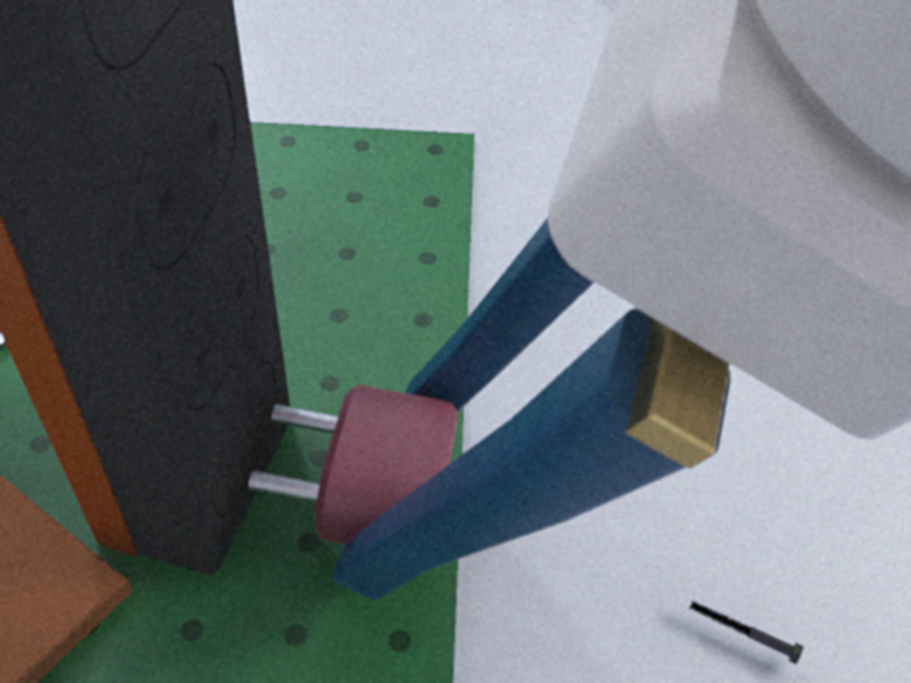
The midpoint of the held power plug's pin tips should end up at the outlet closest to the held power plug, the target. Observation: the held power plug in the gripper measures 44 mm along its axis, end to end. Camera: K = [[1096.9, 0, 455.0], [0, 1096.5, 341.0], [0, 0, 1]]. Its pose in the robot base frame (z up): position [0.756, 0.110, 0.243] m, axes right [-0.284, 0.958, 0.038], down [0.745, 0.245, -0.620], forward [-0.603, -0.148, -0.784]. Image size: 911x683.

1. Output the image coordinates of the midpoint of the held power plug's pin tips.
(261, 445)
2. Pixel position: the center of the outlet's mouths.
(245, 437)
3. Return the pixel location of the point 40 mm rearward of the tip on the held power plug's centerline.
(426, 477)
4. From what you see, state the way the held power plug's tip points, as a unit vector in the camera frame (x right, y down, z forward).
[-0.98, -0.19, 0.04]
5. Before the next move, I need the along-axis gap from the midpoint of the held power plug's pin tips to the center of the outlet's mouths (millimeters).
3 mm
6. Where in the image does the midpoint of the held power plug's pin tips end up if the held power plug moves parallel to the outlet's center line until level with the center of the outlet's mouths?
(250, 442)
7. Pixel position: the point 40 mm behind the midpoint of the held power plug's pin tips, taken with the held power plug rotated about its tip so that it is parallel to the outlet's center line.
(422, 490)
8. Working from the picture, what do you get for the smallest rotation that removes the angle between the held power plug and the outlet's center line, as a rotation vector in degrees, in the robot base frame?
[3, 0, -6]
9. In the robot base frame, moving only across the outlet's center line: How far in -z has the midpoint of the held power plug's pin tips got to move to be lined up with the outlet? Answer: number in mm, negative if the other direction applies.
-4
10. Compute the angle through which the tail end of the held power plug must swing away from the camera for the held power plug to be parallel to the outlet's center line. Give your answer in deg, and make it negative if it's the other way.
-5
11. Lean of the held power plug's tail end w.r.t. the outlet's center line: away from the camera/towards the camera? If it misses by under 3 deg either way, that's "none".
away
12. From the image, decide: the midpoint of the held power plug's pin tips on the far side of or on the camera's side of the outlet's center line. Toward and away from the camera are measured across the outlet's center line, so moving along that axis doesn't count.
far side
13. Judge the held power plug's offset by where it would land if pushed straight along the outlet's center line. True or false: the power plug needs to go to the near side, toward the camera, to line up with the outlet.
True
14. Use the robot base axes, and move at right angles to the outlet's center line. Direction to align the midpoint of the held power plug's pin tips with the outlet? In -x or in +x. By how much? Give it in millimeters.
+x, 2 mm
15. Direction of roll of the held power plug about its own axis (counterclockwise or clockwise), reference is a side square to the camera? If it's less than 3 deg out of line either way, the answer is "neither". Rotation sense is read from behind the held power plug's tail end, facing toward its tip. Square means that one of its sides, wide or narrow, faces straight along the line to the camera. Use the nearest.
clockwise
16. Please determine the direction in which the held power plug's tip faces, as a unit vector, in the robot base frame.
[0.11, -0.99, 0.04]
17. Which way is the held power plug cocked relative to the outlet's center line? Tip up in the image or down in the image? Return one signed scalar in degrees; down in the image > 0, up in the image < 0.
4
